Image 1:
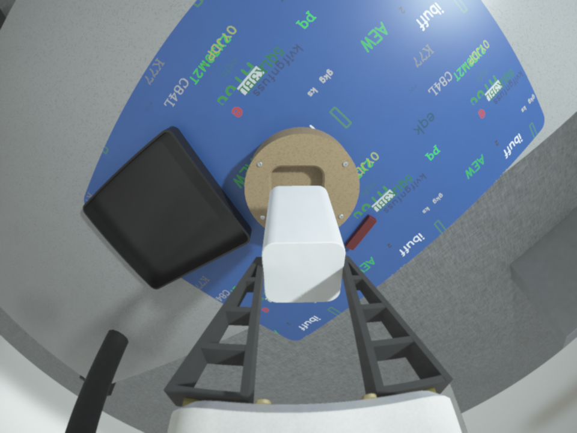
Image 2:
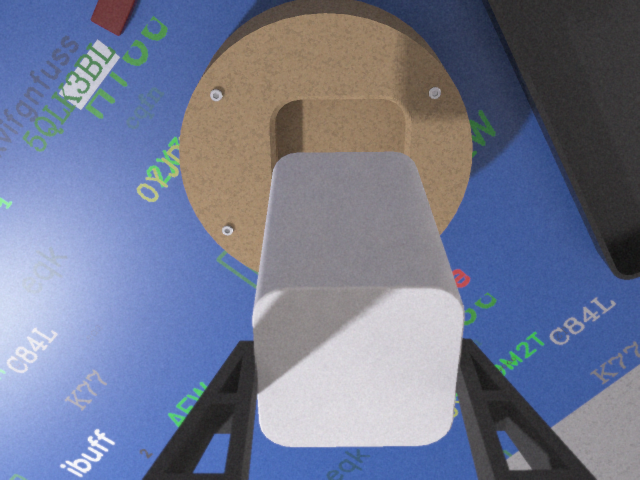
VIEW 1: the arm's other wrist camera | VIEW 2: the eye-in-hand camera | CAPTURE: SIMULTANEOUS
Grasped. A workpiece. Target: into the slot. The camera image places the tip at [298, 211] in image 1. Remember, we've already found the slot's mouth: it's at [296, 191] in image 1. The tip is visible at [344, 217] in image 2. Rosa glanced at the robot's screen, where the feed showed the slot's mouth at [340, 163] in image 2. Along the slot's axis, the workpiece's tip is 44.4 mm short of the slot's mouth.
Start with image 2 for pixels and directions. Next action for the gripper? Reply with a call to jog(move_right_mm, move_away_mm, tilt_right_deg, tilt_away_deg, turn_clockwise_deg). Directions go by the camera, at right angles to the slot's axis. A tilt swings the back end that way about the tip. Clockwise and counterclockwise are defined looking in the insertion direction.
jog(0.0, -1.2, 0, 0, 0)
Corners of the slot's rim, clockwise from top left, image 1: [270, 167], [323, 167], [321, 213], [272, 214]
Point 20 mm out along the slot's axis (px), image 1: [297, 200]
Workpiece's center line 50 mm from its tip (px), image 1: [301, 246]
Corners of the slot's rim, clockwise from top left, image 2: [273, 101], [407, 100], [401, 219], [278, 220]
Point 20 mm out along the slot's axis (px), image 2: [341, 184]
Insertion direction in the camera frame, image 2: [-0.01, -0.48, 0.88]
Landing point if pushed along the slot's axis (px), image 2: [340, 166]
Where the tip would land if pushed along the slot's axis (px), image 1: [296, 190]
